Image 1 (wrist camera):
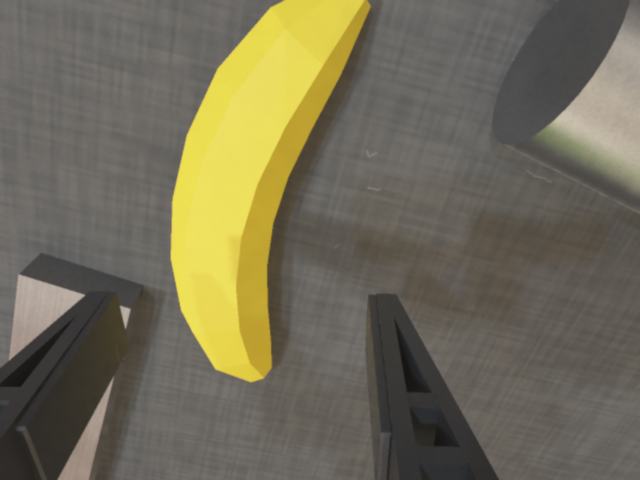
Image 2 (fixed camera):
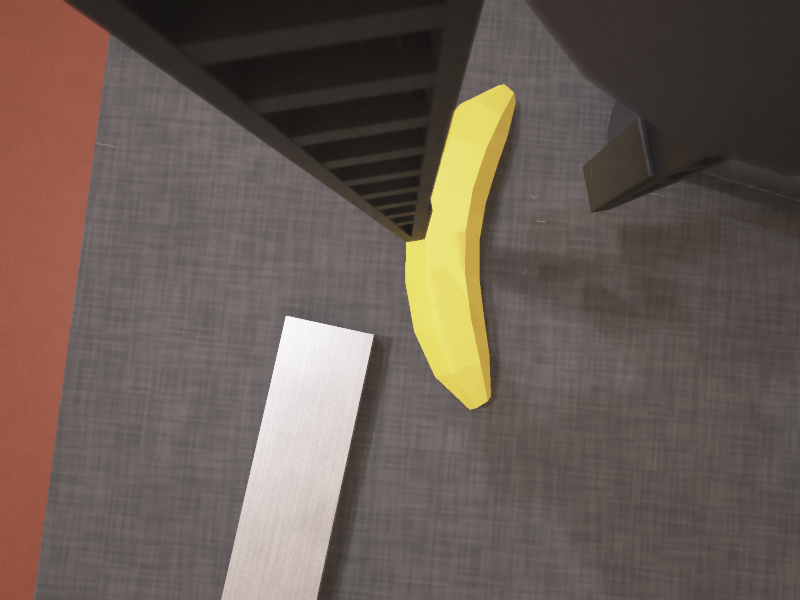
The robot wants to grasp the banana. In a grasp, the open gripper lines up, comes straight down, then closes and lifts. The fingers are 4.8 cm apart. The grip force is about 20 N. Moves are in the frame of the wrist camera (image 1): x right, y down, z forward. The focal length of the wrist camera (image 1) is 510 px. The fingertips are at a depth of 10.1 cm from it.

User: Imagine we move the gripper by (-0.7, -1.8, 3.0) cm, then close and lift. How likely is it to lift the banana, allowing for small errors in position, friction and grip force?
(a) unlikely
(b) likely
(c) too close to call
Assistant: a
